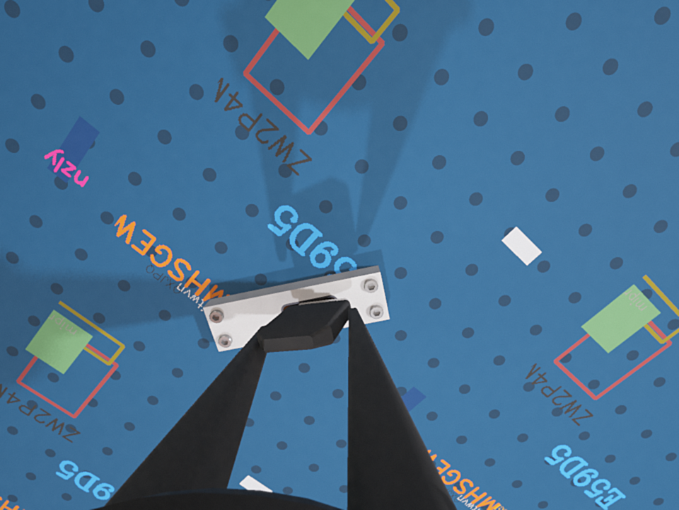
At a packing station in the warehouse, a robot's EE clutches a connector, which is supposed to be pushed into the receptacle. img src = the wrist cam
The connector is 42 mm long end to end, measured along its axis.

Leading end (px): (323, 305)

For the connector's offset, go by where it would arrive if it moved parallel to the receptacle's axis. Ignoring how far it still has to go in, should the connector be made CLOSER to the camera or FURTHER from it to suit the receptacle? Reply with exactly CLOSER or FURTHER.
FURTHER
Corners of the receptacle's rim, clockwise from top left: (281, 306), (334, 296), (337, 307), (285, 317)
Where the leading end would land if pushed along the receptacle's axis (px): (324, 301)

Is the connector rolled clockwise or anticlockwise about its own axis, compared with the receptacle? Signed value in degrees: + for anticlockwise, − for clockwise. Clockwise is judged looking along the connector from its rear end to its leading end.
0
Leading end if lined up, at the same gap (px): (308, 311)

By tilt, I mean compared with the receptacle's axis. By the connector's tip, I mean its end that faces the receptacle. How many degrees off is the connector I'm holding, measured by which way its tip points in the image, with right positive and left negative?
16°

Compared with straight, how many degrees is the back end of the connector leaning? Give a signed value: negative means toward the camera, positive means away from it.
-3°

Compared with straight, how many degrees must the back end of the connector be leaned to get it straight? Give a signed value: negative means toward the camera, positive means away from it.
+3°
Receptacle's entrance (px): (309, 307)
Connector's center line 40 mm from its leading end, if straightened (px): (317, 353)
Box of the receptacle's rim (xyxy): [281, 296, 337, 317]
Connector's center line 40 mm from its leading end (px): (289, 342)
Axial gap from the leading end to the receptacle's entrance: 5 mm
